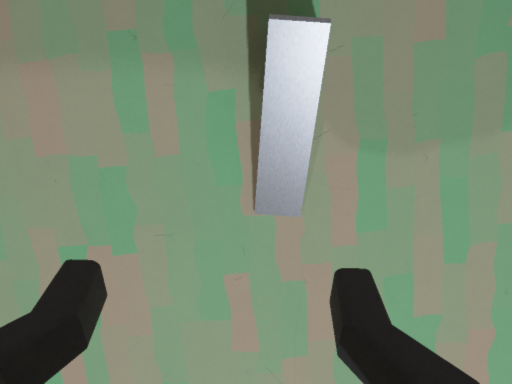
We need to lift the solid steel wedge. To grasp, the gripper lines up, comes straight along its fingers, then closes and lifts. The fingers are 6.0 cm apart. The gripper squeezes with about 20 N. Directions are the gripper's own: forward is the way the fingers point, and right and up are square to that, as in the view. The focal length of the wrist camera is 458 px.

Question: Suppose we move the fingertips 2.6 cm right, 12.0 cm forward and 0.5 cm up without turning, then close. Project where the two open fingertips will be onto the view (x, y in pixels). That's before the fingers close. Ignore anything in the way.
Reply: (231, 87) and (358, 91)

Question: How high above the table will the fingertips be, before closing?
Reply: 2.9 cm

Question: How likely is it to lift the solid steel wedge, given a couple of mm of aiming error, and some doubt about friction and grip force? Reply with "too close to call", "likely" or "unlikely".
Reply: too close to call
